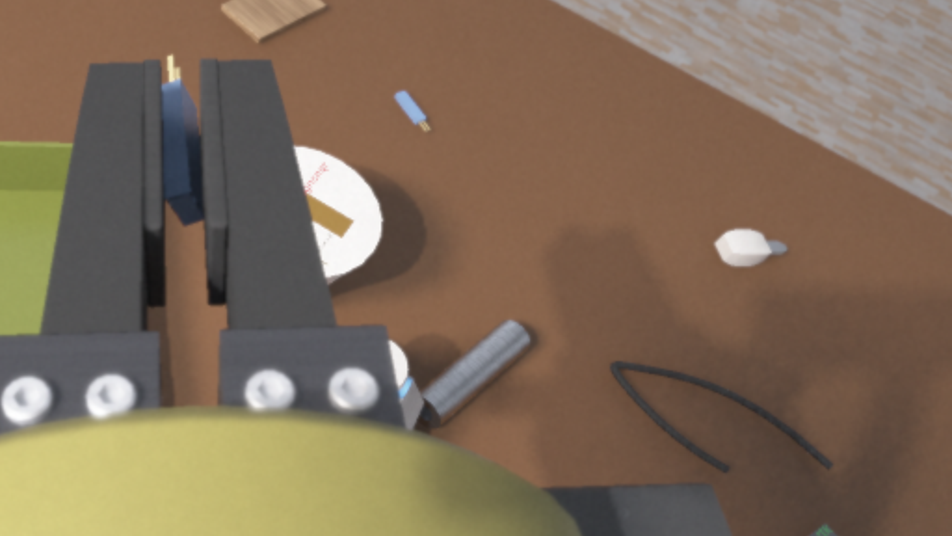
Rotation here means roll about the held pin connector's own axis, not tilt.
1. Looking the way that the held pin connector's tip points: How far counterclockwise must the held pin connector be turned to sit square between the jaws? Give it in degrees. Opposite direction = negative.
-22
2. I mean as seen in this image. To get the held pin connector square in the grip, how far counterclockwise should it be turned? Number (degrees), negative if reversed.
-22
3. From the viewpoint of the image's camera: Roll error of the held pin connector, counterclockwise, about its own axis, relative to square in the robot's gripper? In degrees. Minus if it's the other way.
22
